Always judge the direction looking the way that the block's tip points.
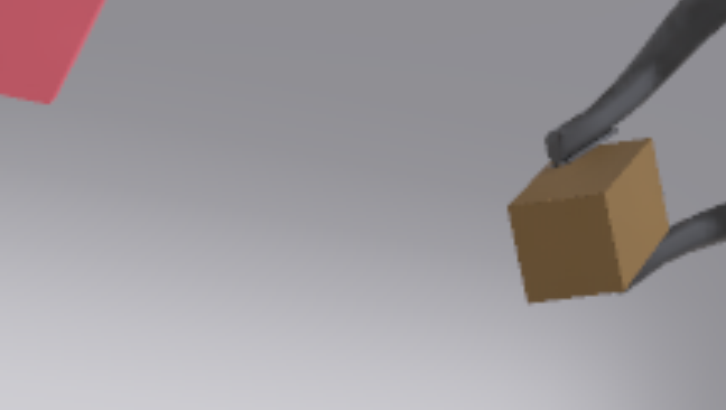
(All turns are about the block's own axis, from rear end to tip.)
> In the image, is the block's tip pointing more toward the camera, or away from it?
Toward
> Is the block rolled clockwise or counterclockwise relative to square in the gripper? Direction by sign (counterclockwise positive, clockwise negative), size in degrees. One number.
13
